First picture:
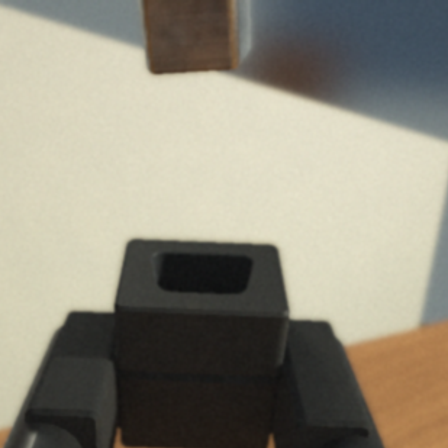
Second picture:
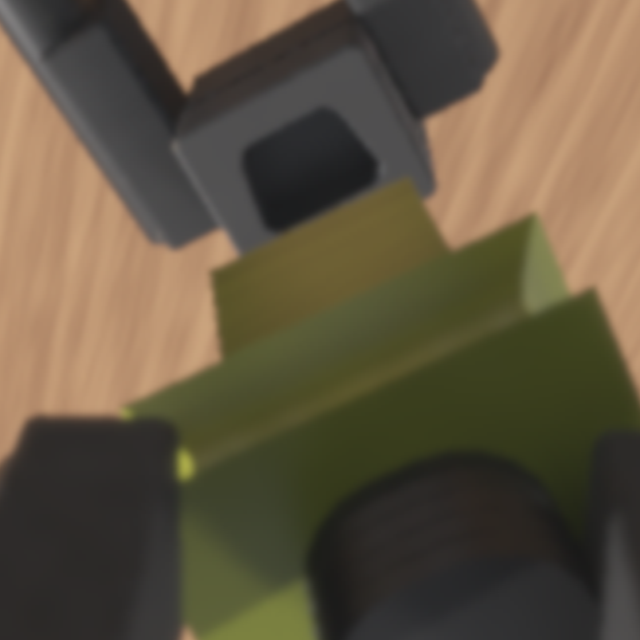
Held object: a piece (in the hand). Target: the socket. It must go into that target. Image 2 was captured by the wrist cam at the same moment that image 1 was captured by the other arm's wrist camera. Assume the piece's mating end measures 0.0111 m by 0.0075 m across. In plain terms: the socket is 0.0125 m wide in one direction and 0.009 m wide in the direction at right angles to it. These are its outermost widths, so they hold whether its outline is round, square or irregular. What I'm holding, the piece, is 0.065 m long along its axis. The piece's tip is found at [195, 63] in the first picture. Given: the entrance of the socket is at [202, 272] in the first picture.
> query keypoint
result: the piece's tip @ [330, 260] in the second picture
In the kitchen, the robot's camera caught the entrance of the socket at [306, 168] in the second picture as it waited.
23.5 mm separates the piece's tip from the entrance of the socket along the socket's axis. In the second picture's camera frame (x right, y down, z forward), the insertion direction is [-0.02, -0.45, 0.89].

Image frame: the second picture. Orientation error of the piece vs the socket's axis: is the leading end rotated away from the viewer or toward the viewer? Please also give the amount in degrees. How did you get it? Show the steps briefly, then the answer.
Leading end at [330, 260]
50 mm back along its center line: [424, 531]
If it were straight, that would be at [330, 578]
The difference has a component of 45.7 px toward the viewer
At about 15.95 px/mm, that's 45.7 / 15.95 = 2.9 mm
Its rear end leans asin(2.9 / 50) = 3° that way, so its leading end points away from the viewer
=> away, 3 degrees

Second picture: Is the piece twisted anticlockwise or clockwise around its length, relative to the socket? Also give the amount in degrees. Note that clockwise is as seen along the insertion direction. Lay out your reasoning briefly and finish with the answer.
Across its leading end, its midline runs from [272, 287] to [388, 232]
Matched to the socket, that would run from [274, 291] to [386, 228]
So it's rolled about 4° clockwise
=> clockwise, 4 degrees

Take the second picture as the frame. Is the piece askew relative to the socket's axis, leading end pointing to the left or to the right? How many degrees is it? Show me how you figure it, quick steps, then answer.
Leading end at [330, 260]
50 mm back along its center line: [424, 531]
If it were straight, that would be at [330, 578]
The difference has a component of 93.1 px to the right
At about 18.37 px/mm, that's 93.1 / 18.37 = 5.1 mm
Its rear end leans asin(5.1 / 50) = 6° that way, so its leading end points to the left
=> left, 6 degrees

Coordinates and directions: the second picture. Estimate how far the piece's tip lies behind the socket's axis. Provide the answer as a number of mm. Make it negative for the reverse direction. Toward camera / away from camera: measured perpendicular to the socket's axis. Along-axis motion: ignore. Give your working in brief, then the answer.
The second picture: leading end at [330, 260], socket at [306, 168]
The first picture: leading end at [195, 63], socket at [202, 272]
Let g be the gap along the axis, d the offset away from the second picture's camera, and s the offset to the right in the second picture
s ≈ 2.2 mm
In the second picture it looks 7.2 mm out along the axis: 0.3 g + 0.96 d - 0.02 s = 7.2
In the first picture it looks 20.7 mm out along the axis: 0.85 g + 0.46 d + 0.25 s = 20.7
Solving: g = 23.6 mm, d = 0.2 mm
=> 0.2

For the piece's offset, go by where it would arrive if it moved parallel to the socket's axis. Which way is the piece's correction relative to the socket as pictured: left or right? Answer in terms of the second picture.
Left

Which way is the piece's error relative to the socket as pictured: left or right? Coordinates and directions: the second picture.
Right

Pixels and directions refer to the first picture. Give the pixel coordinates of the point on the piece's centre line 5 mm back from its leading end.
[191, 7]

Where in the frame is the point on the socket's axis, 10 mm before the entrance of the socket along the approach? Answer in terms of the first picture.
[206, 195]

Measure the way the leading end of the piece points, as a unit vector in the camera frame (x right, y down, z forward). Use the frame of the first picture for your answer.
[0.09, 0.79, 0.60]

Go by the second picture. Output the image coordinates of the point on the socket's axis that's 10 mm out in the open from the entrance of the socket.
[305, 202]

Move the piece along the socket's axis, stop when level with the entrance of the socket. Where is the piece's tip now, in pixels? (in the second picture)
[330, 172]

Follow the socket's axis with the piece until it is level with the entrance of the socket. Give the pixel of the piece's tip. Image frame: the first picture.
[188, 265]
